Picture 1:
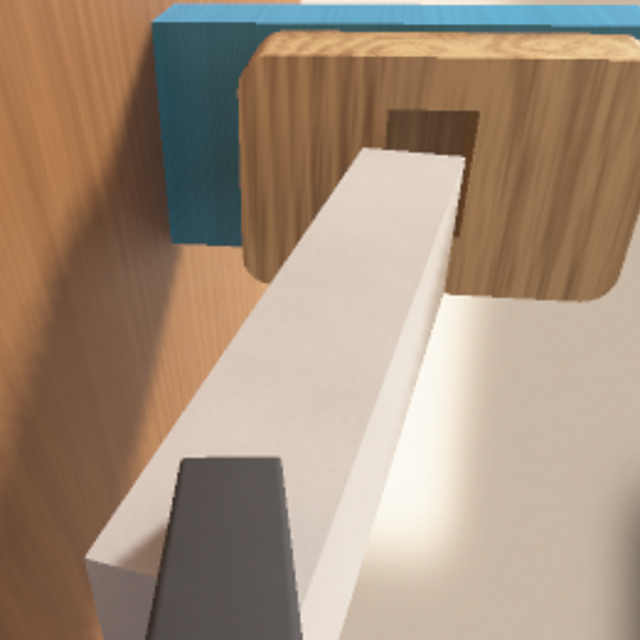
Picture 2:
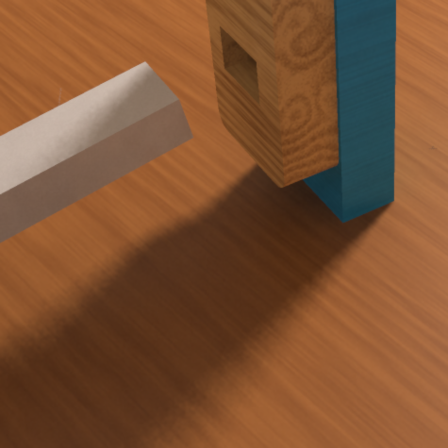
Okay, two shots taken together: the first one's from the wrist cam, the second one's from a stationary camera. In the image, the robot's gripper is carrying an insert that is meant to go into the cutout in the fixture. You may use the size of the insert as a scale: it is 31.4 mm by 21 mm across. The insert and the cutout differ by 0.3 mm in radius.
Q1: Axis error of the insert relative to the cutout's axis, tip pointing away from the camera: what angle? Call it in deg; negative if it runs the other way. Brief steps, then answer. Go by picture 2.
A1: If it were straight, the insert would be seen about 74° from end-on
It's seen about 80° from end-on
Its tail end leans 80 - 74 = 6° away from the camera, so its tip points towards the camera
=> -6
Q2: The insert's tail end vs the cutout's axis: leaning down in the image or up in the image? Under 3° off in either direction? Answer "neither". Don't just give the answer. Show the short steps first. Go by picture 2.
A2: Tip at (169,99)
50 mm back along its center line: (58,157)
If it were straight, that would be at (52,140)
The difference has a component of 19.0 px down in the image
At about 2.58 px/mm, that's 19.0 / 2.58 = 7.4 mm
Its tail end leans asin(7.4 / 50) = 9° that way, so its tip points up in the image
=> down
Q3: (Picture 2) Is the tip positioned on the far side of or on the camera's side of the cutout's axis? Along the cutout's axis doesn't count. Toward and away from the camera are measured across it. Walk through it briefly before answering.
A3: Picture 2: tip at (169,99), cutout at (239,65)
Picture 1: tip at (404,224), cutout at (425,176)
Let g be the gap along the axis, d the offset away from picture 2's camera, and s the offset downward in picture 2
s ≈ 3.7 mm
In picture 2 it looks 31.7 mm out along the axis: 0.94 g + 0.35 d = 31.7
In picture 1 it looks 9.4 mm out along the axis: 0.35 g - 0.84 d + 0.41 s = 9.4
Solving: g = 32.2 mm, d = 4.0 mm
=> far side
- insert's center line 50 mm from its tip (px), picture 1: (352,341)
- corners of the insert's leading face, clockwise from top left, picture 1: (363,147), (465,157), (443,294), (353,281)
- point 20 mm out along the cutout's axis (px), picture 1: (427,207)
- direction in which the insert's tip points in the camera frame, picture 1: [0.34, -0.59, 0.73]
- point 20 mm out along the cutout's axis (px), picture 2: (196,80)
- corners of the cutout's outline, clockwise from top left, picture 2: (219,25), (256,61), (260,105), (224,68)
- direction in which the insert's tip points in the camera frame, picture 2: [0.82, -0.50, 0.29]
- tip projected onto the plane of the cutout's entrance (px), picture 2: (239,74)
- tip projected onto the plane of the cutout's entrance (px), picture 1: (404,171)
